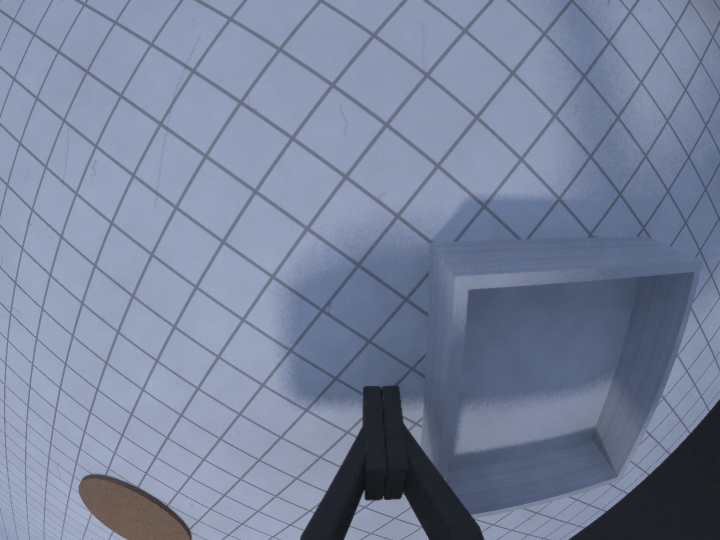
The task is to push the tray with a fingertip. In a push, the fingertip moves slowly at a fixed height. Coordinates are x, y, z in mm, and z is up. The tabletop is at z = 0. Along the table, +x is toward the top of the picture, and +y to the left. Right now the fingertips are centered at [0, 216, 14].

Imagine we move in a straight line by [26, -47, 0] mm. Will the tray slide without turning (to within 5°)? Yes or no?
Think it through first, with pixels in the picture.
The push goes from [379, 406] to [509, 343].
In the picture, it goes mostly right.
The center of mass is at [547, 381]. Projected to the push's height, it's at [550, 385].
The push's line passes above the center of mass.
Pushing right, above the center of mass, turns it clockwise.
Answer: No
